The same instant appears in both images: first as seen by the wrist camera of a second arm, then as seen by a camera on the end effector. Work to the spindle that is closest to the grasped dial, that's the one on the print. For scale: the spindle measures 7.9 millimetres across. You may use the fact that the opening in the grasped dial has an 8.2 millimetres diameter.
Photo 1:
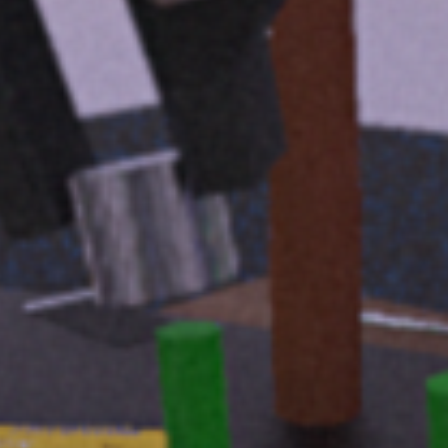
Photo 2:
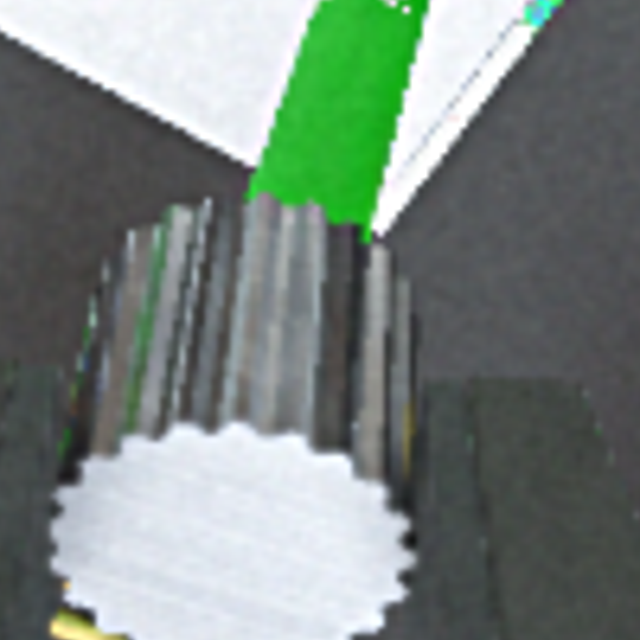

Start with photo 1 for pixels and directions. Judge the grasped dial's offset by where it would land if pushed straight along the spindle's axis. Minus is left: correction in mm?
2.0 mm

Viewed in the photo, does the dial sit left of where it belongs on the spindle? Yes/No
Yes

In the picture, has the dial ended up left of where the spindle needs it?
Yes

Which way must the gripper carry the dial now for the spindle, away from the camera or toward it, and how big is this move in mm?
Away from the camera, 4.9 mm.

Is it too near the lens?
Yes

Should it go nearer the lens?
No

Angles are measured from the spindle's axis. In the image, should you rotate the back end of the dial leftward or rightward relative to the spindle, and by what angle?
Rightward, 7.1°

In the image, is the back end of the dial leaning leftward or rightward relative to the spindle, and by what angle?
Leftward, 7.1°

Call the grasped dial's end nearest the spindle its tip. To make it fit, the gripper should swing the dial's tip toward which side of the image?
Left

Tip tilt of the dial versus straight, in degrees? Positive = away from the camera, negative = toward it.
-4.0°

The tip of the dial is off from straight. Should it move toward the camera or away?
away
